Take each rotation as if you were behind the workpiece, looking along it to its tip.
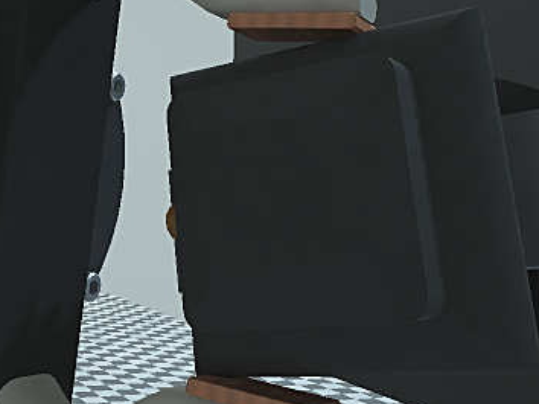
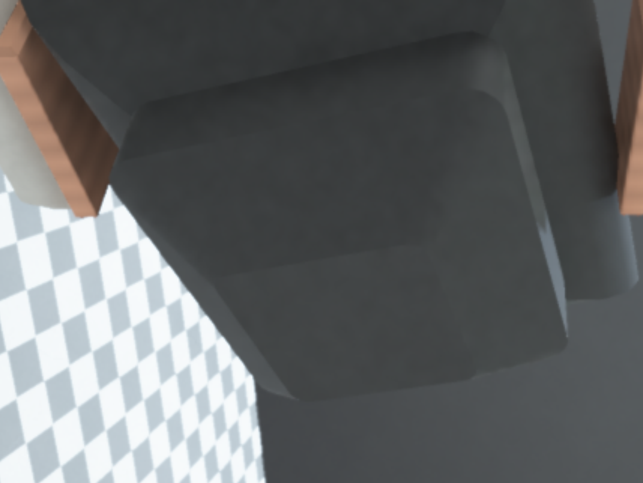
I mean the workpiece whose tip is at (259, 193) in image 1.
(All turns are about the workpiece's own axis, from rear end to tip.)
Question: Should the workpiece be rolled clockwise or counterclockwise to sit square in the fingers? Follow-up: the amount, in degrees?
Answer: counterclockwise, 13°
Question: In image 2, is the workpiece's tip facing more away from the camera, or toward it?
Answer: toward
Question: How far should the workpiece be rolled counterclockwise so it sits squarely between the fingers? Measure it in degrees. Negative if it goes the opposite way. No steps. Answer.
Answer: 13
